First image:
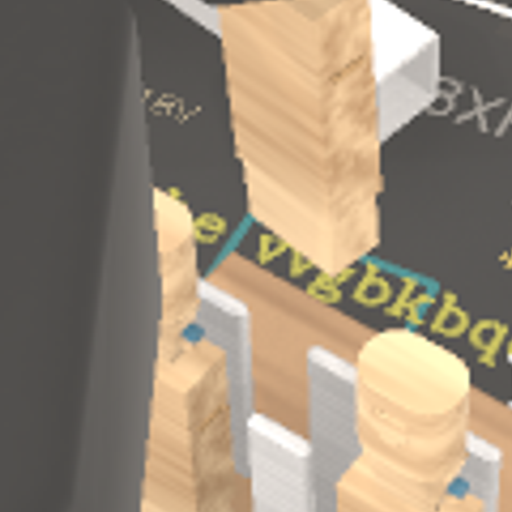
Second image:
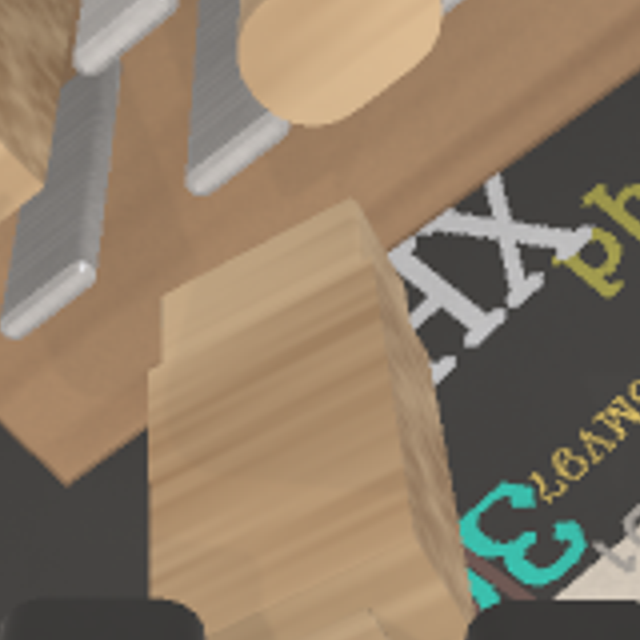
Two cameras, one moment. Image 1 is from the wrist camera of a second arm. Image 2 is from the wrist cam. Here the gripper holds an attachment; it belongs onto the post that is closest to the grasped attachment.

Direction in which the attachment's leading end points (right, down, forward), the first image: [0.02, 0.68, 0.73]
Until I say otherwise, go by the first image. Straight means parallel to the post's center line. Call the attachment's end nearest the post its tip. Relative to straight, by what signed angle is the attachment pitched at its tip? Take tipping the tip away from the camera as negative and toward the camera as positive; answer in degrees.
+2°
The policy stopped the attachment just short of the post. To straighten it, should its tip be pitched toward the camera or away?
Its tip should be pitched away from the camera.
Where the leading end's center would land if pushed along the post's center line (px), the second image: (283, 133)
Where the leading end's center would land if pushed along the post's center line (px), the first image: (317, 345)
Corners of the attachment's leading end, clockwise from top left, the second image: (157, 296), (353, 193), (406, 287), (214, 384)
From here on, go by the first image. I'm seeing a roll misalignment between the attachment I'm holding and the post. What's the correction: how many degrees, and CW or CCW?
11° CCW
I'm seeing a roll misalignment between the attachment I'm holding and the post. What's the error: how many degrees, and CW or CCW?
11° CW
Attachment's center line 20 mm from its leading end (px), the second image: (297, 456)
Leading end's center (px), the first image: (314, 228)
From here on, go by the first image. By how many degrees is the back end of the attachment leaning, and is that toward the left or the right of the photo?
3°, toward the left.
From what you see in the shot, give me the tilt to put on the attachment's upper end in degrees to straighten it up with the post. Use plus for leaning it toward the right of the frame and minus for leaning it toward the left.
3°
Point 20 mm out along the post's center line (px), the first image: (337, 258)
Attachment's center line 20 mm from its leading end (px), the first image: (302, 103)
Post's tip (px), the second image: (236, 158)
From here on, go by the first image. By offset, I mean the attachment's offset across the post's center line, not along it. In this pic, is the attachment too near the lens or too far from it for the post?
Too far
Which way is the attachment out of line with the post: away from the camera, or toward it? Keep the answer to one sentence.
It is out of line away from the camera.
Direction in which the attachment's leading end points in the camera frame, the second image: [-0.03, -0.62, 0.78]
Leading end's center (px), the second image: (282, 291)
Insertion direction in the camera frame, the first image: [-0.03, 0.65, 0.76]
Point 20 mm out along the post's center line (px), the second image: (230, 302)
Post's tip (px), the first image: (339, 363)
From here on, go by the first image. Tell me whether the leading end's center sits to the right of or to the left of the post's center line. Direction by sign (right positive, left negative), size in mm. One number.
-2.6
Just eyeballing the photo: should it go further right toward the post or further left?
It should go further right.
